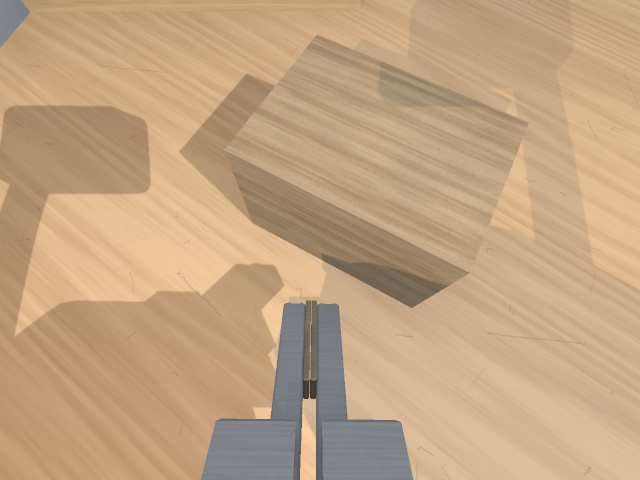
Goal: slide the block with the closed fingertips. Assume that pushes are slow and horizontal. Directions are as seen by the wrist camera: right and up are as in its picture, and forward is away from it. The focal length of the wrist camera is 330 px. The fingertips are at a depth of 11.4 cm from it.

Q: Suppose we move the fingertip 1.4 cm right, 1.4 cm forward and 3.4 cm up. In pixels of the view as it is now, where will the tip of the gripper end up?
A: (349, 213)

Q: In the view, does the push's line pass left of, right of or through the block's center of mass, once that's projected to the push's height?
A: Through it

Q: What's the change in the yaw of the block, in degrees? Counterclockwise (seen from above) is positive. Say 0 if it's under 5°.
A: 0
